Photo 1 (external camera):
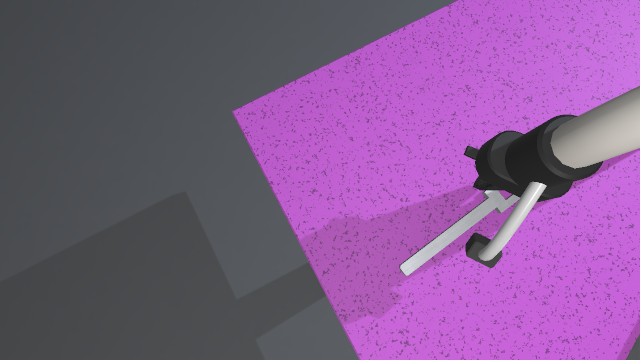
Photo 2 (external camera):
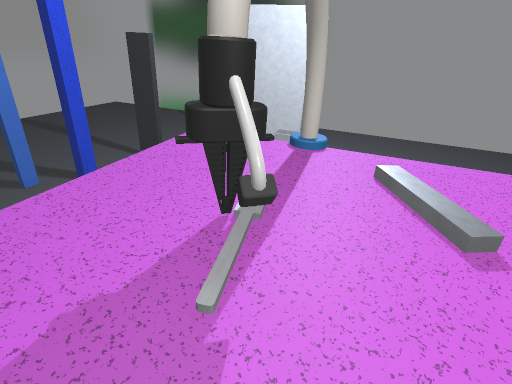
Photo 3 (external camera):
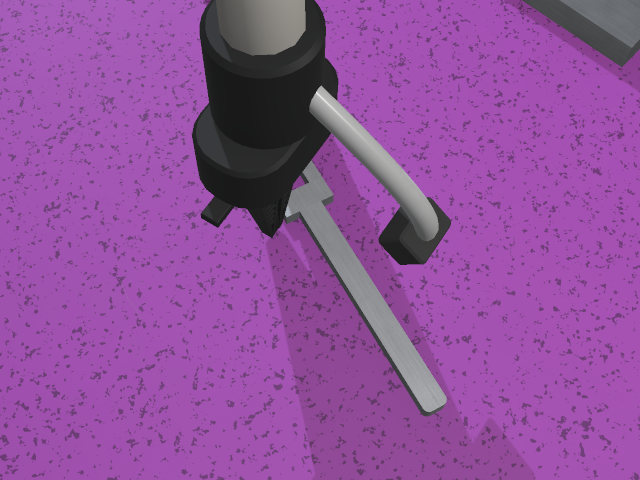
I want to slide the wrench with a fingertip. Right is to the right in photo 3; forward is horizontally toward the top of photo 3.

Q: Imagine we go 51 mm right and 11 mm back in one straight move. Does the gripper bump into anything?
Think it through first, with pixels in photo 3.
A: Path of the gripper's tip: [272, 228] to [348, 243]
Height above the table: 4 mm to 4 mm
After 7 mm, a finger hits the wrench at [286, 217].
Answer: Yes
